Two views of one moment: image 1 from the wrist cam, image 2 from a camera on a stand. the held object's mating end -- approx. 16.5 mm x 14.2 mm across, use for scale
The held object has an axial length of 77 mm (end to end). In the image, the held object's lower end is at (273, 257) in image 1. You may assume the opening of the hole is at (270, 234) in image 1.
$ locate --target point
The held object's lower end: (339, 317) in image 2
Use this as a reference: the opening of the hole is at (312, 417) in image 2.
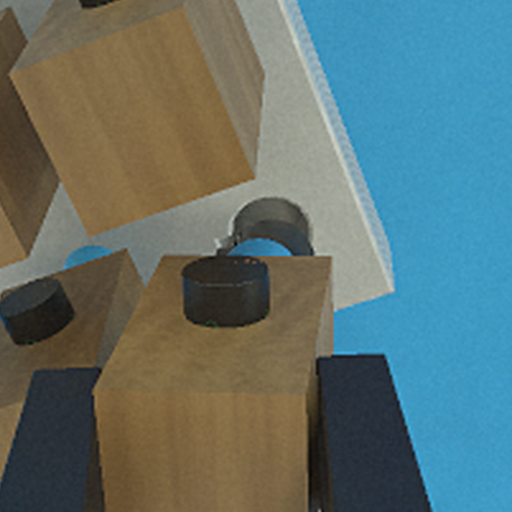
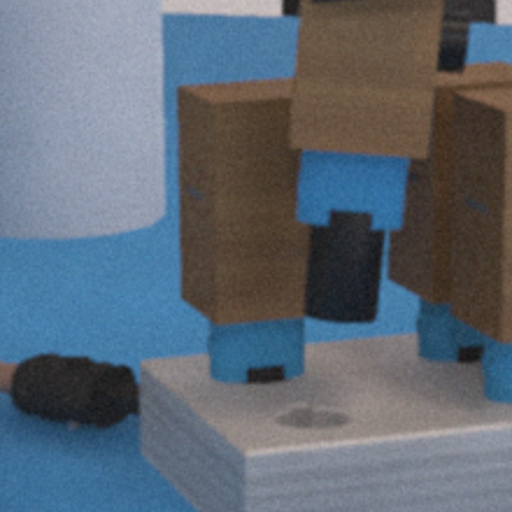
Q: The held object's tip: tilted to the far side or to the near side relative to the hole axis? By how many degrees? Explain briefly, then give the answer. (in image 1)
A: If it were straight, the held object would be seen about 26° from end-on
It's seen about 22° from end-on
Its rear end leans 26 - 22 = 4° to the near side, so its tip points to the far side
So: far side, 4°

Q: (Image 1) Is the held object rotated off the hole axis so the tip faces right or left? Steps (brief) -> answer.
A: Tip at (273, 257)
50 mm back along its center line: (234, 386)
If it were straight, that would be at (265, 416)
The difference has a component of 32.4 px left
At about 7.32 px/mm, that's 32.4 / 7.32 = 4.4 mm
Its rear end leans asin(4.4 / 50) = 5° that way, so its tip points right
So: right

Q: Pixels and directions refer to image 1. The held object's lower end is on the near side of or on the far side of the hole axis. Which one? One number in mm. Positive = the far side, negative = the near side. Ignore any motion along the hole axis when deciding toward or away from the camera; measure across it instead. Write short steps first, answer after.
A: Image 1: tip at (273, 257), hole at (270, 234)
Image 2: tip at (339, 317), hole at (312, 417)
Let g be the gap along the axis, d the offset away from image 1's camera, and s the offset to the right in image 1
s ≈ 0.8 mm
In image 1 it looks 3.8 mm out along the axis: 0.42 g + 0.91 d = 3.8
In image 2 it looks 19.0 mm out along the axis: 0.96 g + 0.02 d - 0.28 s = 19.0
Solving: g = 20.1 mm, d = -5.1 mm
So: -5.1

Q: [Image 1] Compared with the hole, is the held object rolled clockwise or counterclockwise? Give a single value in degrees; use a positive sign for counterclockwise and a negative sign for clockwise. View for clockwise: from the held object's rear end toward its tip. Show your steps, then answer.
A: Across its tip, its midline runs from (227, 257) to (319, 257)
Matched to the hole, that would run from (231, 270) to (316, 243)
So it's rolled about 19° clockwise
So: -19
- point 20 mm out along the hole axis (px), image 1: (267, 283)
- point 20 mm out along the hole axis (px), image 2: (312, 317)
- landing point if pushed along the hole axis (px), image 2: (339, 418)
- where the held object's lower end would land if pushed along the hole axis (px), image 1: (276, 209)

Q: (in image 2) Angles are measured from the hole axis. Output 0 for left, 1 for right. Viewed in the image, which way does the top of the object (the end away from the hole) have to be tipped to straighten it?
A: 0

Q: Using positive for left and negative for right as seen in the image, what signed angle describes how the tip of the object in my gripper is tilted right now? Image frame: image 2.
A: 5°

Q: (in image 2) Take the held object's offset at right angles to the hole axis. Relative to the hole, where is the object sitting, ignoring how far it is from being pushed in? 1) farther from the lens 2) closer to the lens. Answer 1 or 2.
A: 2

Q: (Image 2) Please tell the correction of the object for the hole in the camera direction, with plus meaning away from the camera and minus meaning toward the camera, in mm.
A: +1.1 mm
